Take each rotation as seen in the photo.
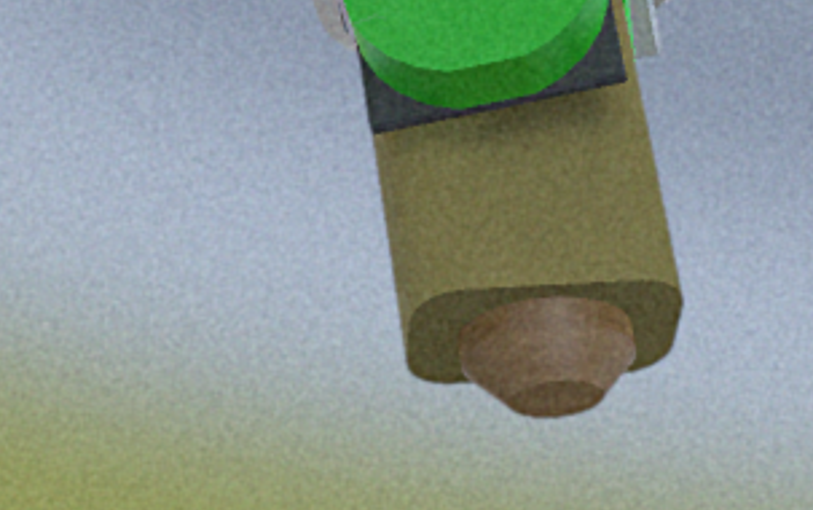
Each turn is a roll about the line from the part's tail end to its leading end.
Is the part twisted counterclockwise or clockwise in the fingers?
clockwise

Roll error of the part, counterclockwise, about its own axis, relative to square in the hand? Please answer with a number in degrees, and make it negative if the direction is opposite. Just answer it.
-15
